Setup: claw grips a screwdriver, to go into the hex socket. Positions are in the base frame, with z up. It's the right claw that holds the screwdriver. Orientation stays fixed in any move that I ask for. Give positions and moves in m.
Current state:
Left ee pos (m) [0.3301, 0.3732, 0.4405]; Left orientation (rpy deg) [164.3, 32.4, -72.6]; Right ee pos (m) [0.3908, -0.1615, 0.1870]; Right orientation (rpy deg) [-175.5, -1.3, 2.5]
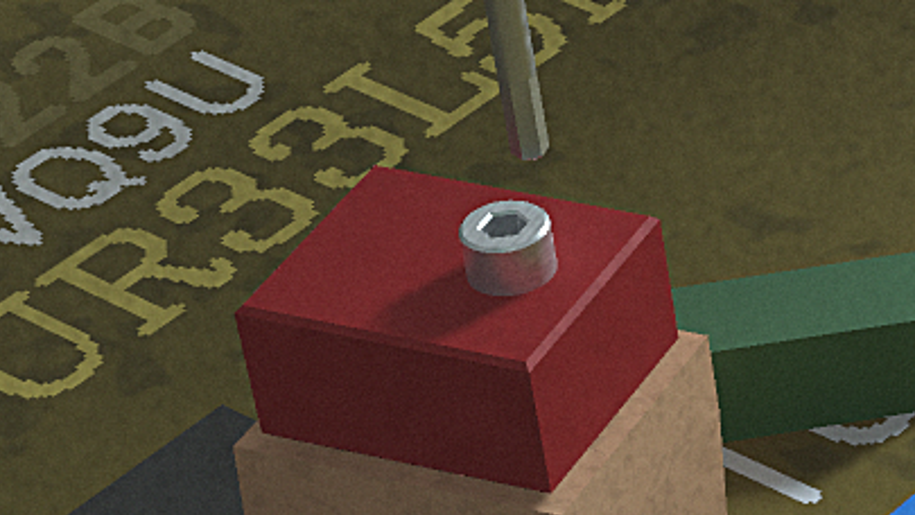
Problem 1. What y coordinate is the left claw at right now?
0.3732

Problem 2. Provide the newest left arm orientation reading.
[164.3, 32.4, -72.6]

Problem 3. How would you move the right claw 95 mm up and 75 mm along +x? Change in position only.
[0.0750, 0.0000, 0.0950]
